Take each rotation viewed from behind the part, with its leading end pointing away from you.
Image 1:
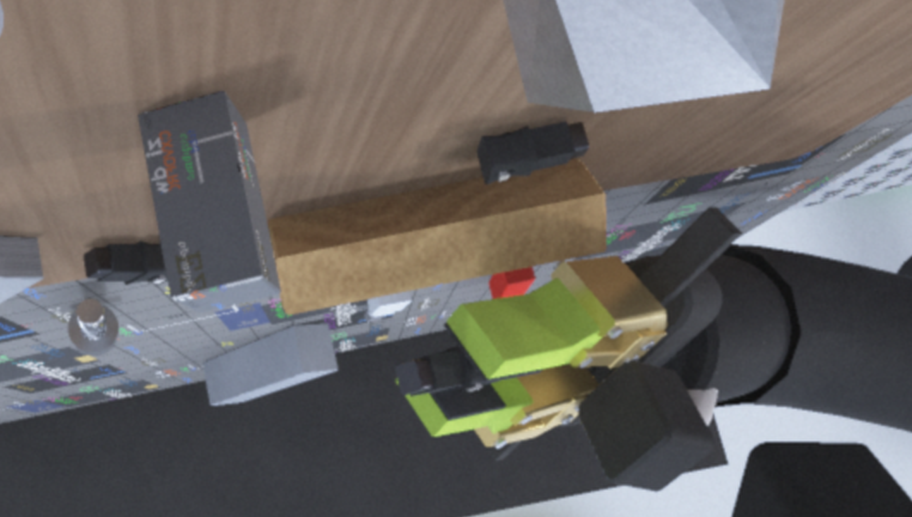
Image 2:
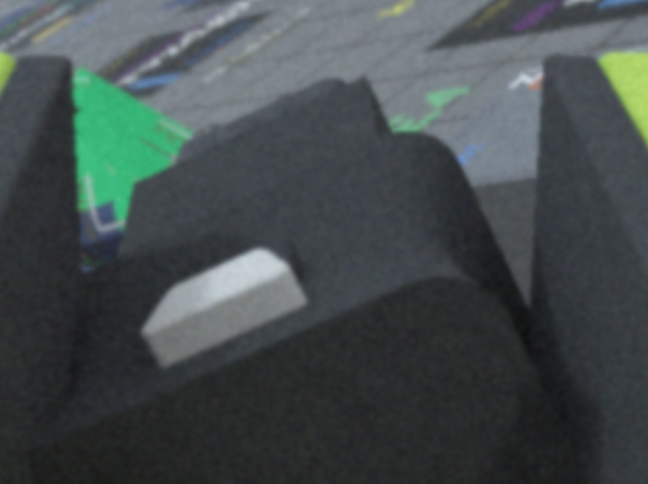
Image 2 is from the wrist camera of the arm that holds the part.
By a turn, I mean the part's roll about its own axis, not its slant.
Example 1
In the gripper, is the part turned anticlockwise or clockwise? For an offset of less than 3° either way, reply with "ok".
anticlockwise
